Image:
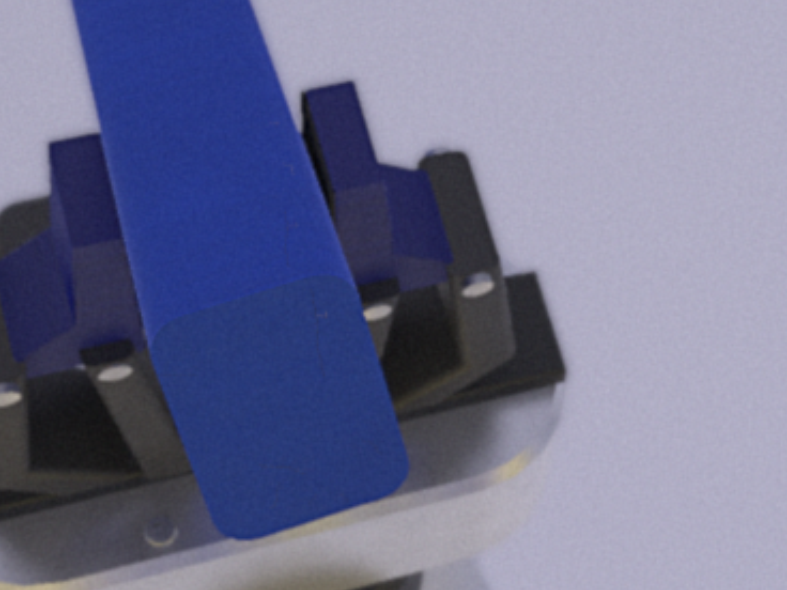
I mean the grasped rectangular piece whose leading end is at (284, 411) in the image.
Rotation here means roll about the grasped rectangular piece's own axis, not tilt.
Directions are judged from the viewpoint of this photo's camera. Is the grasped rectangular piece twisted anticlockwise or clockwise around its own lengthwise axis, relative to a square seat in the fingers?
anticlockwise

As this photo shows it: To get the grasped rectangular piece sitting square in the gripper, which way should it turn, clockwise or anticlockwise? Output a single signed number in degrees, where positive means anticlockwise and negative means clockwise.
-6

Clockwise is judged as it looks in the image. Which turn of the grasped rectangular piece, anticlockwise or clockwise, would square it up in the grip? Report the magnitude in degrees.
6° clockwise

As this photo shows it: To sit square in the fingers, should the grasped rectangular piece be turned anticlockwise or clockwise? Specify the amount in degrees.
6° clockwise
